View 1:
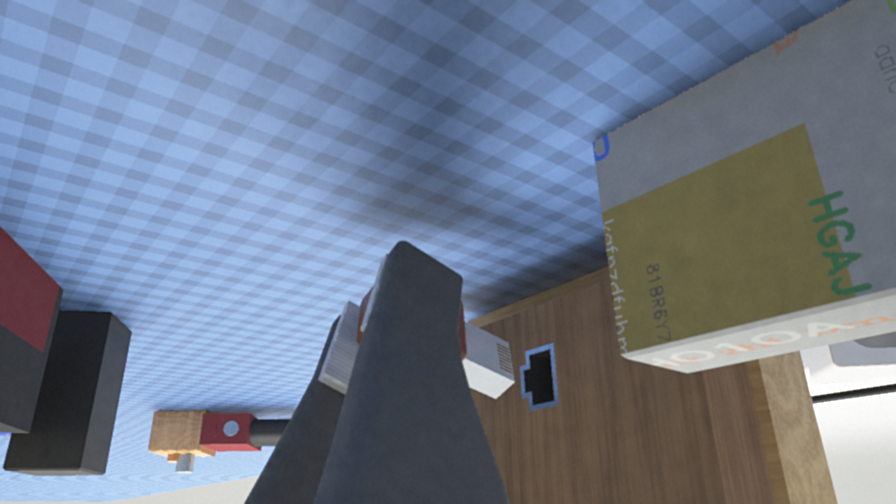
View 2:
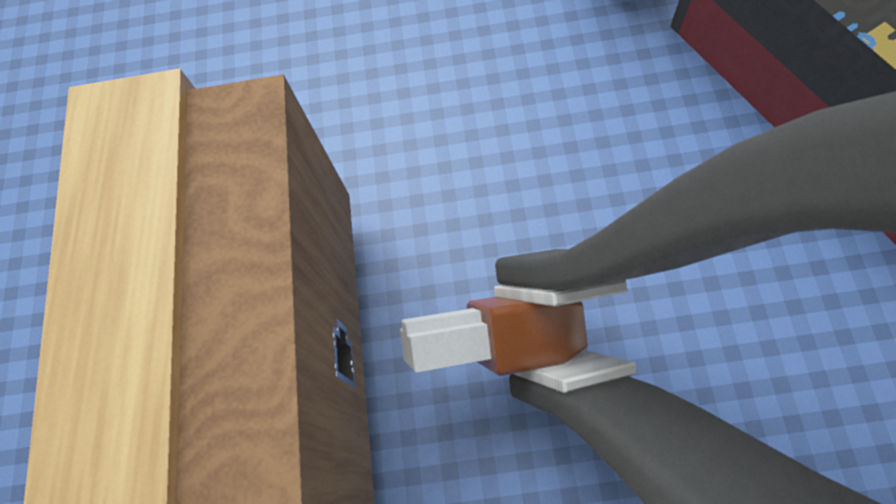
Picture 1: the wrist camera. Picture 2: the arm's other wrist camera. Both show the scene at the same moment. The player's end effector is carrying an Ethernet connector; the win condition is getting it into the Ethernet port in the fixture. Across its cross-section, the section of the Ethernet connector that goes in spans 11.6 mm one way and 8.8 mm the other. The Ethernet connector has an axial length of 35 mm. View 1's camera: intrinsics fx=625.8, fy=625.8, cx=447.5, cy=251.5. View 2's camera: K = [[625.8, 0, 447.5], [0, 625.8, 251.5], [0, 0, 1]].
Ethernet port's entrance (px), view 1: x=541, y=377
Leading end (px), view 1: x=503, y=370
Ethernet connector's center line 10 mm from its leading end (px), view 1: x=467, y=353
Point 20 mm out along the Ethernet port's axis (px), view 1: x=476, y=366
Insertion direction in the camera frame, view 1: [0.79, 0.23, 0.57]
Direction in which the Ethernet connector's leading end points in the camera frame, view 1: [0.82, 0.44, 0.37]
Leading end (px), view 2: x=407, y=349
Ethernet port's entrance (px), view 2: x=344, y=358
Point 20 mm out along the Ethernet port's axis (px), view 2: x=446, y=343
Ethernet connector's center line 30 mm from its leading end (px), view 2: x=550, y=324
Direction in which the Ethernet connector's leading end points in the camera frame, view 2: [-0.96, 0.13, -0.24]
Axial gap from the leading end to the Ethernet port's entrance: 12.3 mm
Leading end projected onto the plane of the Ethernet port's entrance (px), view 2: x=344, y=358
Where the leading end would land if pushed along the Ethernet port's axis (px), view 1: x=541, y=376

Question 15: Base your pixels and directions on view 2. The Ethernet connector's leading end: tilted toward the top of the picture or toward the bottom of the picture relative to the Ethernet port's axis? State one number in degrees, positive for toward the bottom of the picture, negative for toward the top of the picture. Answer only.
1

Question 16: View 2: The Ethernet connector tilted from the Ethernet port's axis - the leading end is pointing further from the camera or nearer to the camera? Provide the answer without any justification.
Nearer

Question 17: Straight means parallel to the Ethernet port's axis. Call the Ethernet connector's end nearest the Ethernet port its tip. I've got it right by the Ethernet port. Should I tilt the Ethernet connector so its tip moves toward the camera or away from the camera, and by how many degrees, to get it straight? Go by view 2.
Tip away from the camera, 16°

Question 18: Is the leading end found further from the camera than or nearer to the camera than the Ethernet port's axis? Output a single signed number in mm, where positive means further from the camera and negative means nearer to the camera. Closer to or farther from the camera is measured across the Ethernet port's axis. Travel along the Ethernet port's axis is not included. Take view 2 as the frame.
0.0

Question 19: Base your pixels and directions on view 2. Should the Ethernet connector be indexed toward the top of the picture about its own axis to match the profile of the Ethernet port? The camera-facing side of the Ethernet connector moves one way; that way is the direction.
Yes

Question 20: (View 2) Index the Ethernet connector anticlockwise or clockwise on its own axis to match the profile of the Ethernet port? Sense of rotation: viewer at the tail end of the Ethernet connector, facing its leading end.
Clockwise
